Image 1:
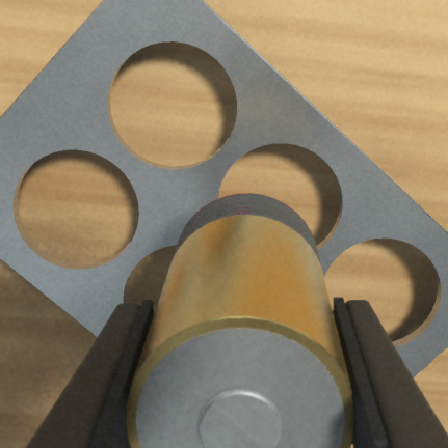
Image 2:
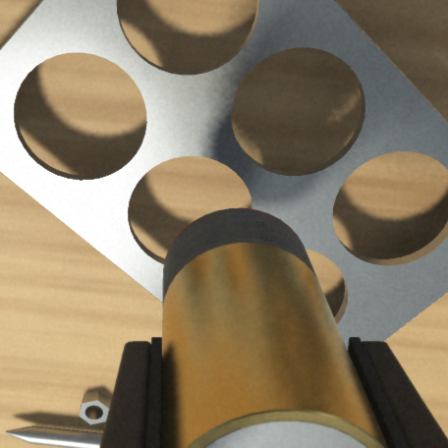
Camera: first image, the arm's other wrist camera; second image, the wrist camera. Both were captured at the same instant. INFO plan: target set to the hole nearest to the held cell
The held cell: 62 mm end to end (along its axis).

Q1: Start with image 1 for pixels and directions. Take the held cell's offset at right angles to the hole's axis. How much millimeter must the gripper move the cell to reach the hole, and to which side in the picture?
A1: 9 mm to the right
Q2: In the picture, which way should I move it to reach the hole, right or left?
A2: right
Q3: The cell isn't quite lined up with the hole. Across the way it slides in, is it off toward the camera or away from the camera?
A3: away
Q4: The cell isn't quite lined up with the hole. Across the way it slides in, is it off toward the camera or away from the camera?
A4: away
